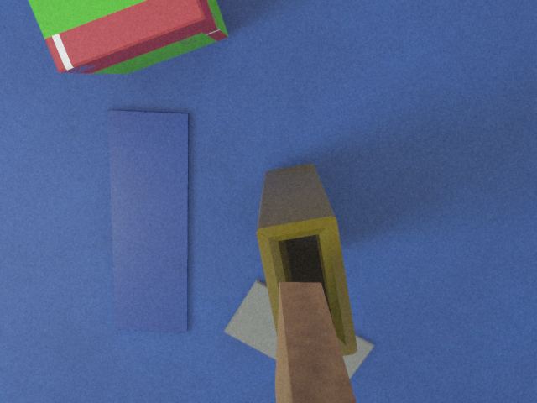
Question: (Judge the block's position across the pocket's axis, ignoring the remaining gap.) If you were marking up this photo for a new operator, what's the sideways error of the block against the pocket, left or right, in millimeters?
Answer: Left, 3.7 mm

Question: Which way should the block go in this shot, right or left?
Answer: It should go right.

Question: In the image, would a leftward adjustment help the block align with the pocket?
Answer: No

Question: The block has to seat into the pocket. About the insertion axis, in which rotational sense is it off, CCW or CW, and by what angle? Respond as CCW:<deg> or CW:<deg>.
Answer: CW:12

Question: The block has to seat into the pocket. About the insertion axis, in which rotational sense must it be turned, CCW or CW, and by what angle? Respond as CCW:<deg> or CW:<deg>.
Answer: CCW:12

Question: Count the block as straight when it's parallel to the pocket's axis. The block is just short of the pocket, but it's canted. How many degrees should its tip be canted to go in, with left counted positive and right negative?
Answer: -2°

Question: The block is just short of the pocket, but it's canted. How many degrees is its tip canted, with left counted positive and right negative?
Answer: +2°

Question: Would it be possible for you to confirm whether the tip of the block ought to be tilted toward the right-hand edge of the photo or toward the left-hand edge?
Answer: It ought to be tilted toward the right-hand edge.

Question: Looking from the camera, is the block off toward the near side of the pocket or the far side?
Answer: Far side

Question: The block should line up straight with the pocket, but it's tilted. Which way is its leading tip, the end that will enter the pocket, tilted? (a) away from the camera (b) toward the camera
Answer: b

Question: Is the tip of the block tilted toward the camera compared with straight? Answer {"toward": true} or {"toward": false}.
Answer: {"toward": true}

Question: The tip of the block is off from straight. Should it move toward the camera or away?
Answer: away
